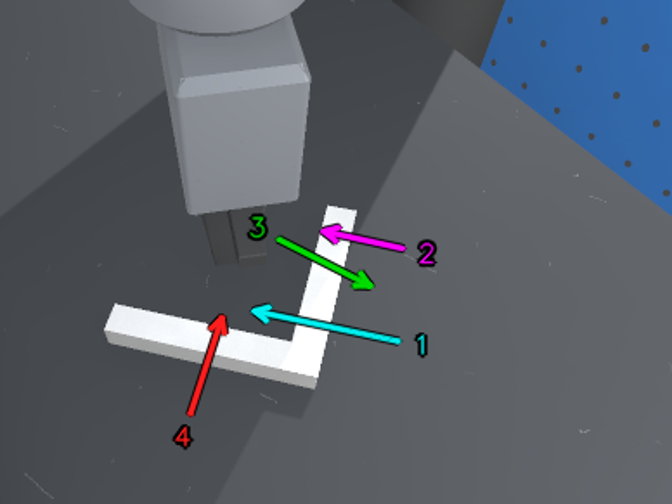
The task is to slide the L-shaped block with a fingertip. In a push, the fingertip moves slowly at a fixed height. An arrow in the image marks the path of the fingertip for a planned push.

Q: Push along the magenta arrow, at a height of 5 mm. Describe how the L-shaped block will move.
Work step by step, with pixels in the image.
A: The push goes from [402, 248] to [323, 231].
In the image, it goes mostly left.
The center of mass is at [265, 314].
The push's line passes above the center of mass.
Pushing left, above the center of mass, turns it counterclockwise.
Answer: It slides, and turns counterclockwise by about 15° (seen from above).
